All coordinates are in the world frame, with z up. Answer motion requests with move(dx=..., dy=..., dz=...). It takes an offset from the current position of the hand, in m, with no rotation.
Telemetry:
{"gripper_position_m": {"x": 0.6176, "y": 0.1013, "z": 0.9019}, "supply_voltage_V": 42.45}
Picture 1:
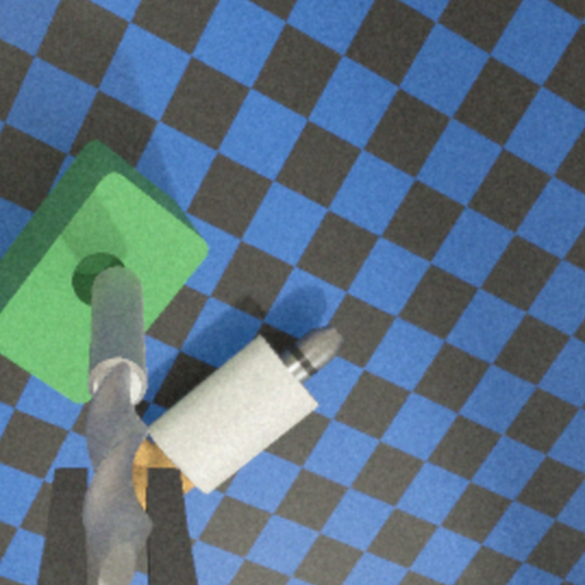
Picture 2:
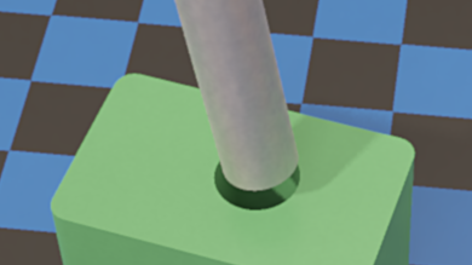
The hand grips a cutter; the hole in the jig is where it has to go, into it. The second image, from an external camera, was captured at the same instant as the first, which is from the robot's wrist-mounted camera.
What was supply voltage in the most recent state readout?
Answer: 42.45 V

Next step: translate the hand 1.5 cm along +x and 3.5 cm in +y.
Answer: move(dx=0.0150, dy=0.0350, dz=0.0000)
